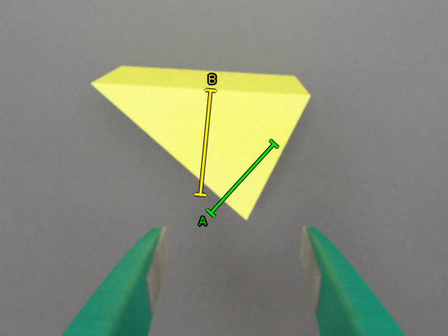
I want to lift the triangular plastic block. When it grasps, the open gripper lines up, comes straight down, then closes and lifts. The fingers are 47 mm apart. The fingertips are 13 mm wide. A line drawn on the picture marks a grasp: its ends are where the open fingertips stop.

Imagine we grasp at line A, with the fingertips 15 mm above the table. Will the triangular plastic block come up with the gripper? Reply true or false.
false
